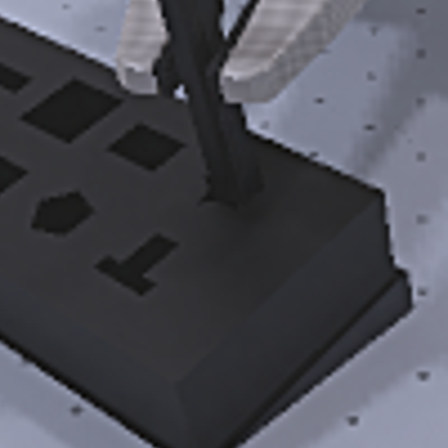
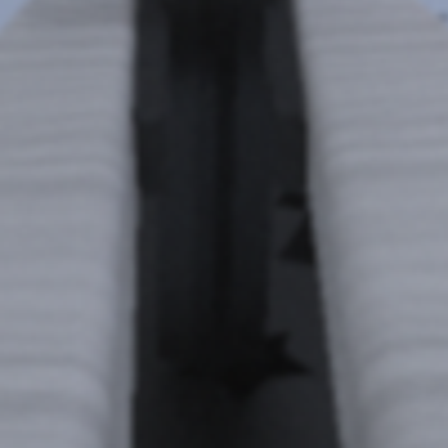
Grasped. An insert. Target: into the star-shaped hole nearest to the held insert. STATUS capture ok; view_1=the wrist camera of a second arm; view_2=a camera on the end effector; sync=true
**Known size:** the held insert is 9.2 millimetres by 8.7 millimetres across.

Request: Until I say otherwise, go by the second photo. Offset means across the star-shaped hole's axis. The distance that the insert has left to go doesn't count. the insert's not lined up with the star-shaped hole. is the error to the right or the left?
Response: to the left

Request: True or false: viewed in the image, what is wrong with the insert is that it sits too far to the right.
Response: False

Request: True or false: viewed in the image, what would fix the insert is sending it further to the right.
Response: True

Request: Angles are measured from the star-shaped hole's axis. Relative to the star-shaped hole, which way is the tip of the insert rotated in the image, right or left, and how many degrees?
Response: Left, 3 degrees

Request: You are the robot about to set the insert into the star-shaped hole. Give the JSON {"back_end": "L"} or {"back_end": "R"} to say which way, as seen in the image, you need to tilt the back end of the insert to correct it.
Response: {"back_end": "L"}

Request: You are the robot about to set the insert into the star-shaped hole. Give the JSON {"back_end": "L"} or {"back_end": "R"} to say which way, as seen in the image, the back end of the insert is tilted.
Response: {"back_end": "R"}

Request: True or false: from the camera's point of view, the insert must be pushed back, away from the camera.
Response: False

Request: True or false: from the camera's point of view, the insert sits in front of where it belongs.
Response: False

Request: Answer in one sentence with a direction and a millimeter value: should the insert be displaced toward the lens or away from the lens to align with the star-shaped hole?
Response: It should be displaced 1 mm toward the lens.
